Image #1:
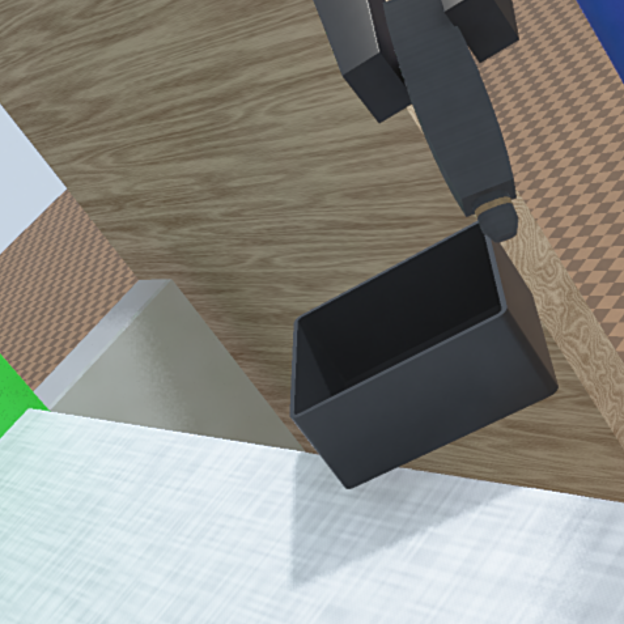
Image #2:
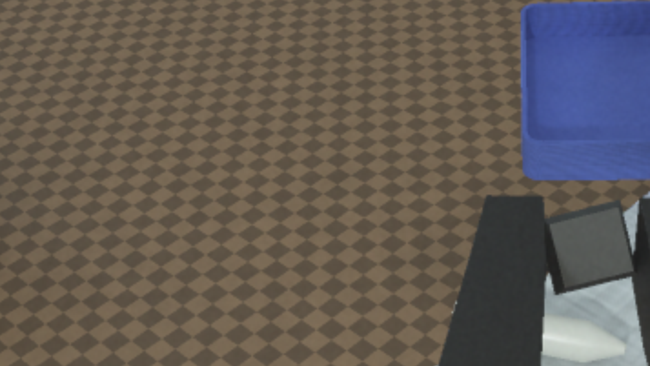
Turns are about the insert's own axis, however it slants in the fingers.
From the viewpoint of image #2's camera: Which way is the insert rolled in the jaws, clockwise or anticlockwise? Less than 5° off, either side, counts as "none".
Anticlockwise
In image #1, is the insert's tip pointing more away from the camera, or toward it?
Toward
